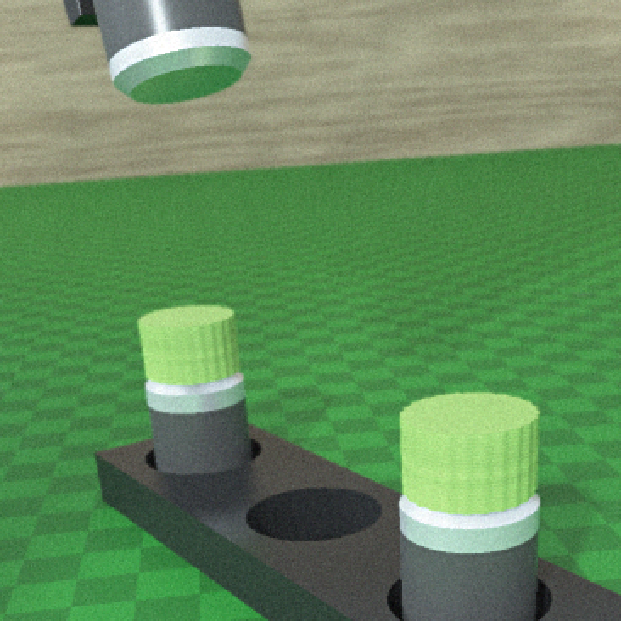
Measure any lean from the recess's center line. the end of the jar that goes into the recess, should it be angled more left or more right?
left

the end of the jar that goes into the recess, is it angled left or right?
right

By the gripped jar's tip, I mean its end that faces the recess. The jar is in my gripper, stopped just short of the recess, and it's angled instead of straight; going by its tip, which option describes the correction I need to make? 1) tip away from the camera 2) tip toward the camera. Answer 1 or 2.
1

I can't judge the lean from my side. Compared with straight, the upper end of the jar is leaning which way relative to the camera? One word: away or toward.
away

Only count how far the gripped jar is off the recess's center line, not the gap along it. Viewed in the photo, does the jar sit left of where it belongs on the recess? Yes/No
Yes

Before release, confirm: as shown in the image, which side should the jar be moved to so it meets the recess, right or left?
Right

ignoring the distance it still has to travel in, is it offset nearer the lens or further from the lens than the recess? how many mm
nearer the lens, 7.5 mm

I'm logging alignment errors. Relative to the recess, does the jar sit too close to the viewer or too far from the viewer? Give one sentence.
It sits too close to the viewer.
